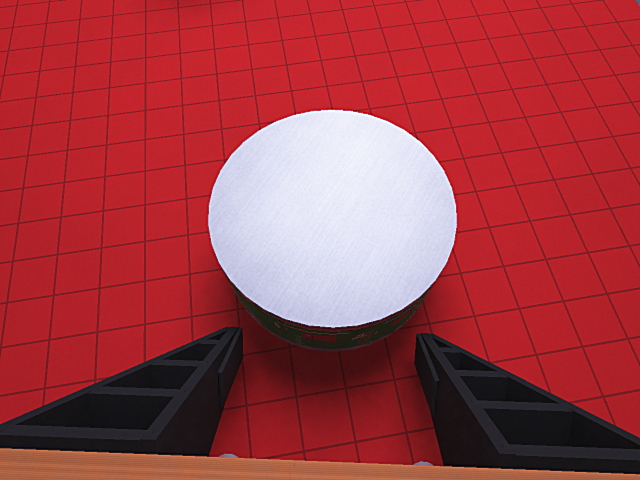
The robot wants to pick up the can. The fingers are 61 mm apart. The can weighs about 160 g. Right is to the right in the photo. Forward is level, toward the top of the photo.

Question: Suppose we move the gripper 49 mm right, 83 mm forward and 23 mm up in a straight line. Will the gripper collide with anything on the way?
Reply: Yes
